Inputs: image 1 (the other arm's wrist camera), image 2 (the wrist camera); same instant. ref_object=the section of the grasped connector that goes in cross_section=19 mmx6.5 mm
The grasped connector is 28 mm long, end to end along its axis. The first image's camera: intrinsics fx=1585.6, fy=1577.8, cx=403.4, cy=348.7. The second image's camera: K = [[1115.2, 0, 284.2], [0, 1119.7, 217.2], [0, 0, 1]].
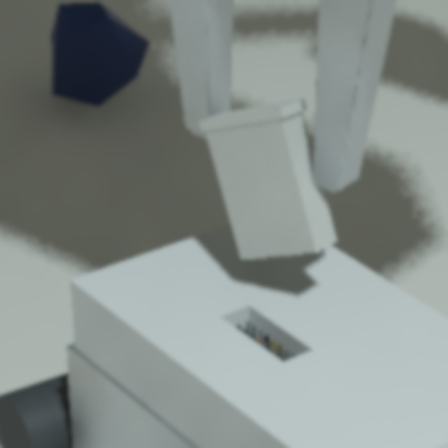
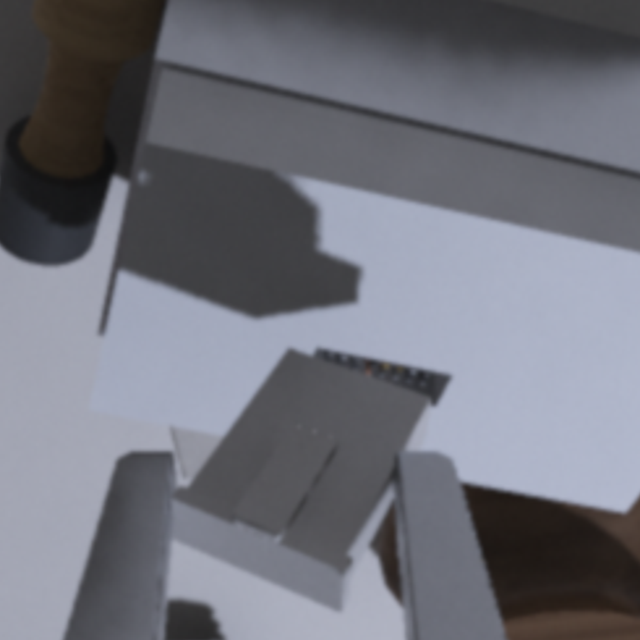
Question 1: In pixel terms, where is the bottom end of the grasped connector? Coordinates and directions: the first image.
(288, 251)

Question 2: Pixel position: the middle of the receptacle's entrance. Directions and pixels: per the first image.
(265, 333)

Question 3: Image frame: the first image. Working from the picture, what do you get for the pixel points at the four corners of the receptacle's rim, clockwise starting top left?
(219, 316), (249, 305), (313, 349), (283, 362)

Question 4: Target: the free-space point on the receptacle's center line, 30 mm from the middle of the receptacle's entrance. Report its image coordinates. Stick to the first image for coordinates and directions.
(268, 191)

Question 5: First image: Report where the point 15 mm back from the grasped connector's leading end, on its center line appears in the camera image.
(268, 175)

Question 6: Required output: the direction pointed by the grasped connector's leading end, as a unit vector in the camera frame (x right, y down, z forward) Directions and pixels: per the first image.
[0.24, 0.94, 0.26]

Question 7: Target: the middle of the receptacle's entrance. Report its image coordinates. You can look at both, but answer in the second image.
(377, 377)

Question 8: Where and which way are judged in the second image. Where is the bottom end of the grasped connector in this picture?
(357, 389)

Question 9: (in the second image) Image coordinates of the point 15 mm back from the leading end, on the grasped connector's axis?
(306, 472)

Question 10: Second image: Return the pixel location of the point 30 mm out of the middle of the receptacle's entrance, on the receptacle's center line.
(383, 571)

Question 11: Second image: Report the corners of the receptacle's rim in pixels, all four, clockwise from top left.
(316, 347), (453, 375), (436, 406), (303, 380)

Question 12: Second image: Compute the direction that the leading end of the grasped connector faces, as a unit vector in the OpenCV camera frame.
[0.44, -0.52, 0.73]

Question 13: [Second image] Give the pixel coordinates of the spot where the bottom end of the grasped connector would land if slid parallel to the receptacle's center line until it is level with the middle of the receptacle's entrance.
(357, 321)

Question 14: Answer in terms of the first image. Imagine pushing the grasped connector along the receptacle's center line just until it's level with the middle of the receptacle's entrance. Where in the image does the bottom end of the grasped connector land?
(287, 303)

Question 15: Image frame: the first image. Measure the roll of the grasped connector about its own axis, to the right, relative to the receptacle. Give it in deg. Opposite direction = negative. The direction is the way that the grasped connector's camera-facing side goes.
+14.4

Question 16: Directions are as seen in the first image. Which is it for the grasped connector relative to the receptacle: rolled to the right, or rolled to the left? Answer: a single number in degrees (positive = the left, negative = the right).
-14.4

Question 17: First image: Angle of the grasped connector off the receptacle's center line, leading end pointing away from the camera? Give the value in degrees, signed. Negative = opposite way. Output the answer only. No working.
-18.9

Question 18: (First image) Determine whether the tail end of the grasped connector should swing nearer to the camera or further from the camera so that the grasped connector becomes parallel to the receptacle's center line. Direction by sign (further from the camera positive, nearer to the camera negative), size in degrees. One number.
-18.9

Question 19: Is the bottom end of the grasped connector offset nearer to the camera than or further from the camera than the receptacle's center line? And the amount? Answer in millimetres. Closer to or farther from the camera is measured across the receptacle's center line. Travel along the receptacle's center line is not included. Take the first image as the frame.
10.7 mm further

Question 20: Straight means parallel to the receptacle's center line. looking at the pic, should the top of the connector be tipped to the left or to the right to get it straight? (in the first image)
right

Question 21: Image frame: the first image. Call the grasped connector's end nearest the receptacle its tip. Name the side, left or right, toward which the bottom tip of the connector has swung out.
right

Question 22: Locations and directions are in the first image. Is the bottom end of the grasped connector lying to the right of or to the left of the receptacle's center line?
right

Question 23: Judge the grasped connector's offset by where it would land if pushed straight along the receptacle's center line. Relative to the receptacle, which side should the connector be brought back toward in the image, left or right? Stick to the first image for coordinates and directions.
Left

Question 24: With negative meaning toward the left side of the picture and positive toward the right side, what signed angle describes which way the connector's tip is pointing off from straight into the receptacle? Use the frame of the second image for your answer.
+23.7°

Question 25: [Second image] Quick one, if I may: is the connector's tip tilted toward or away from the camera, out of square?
Away

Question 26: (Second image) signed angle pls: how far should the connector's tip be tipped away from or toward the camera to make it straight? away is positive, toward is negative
-6.7°
